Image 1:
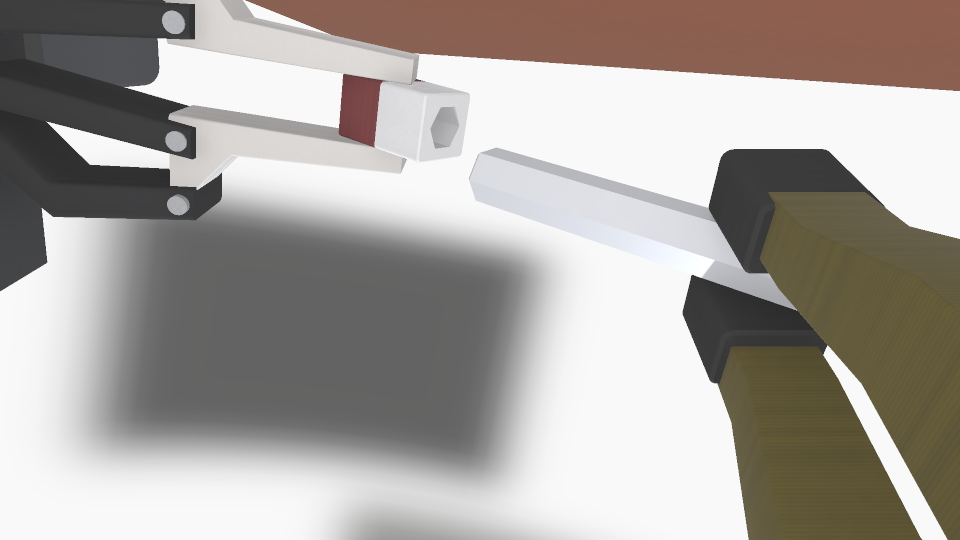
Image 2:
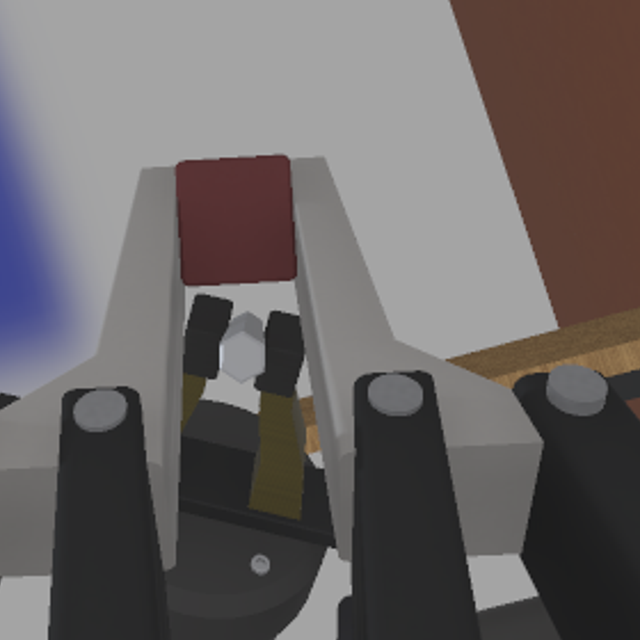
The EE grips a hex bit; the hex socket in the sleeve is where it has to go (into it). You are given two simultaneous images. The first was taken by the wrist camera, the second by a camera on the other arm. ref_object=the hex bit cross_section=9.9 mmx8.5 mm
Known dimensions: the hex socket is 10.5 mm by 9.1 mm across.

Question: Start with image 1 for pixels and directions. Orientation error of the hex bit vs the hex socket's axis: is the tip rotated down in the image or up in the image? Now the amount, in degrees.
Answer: Down, 1.1°
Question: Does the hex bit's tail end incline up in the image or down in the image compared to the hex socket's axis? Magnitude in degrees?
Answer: Up, 1.1°
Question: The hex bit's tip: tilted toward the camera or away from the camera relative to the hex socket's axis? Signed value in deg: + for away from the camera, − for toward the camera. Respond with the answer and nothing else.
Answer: +0.2
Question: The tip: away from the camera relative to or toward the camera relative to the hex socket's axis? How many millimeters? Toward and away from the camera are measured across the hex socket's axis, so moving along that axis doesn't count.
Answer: Toward, 21.6 mm
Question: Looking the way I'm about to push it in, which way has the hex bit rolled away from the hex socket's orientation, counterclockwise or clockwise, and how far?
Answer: Counterclockwise, 6.1°.
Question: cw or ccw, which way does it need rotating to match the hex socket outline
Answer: cw
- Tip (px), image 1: (483, 173)
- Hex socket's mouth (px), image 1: (445, 127)
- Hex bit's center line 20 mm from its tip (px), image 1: (585, 205)
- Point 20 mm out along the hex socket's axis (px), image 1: (520, 150)
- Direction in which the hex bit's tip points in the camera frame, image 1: [-0.81, -0.33, 0.49]
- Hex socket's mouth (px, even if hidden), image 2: (236, 230)
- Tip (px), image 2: (242, 357)
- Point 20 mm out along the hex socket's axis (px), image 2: (236, 236)
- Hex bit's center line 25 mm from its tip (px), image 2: (244, 345)
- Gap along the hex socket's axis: 26.4 mm
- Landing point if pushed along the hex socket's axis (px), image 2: (242, 374)
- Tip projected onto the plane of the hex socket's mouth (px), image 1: (373, 135)
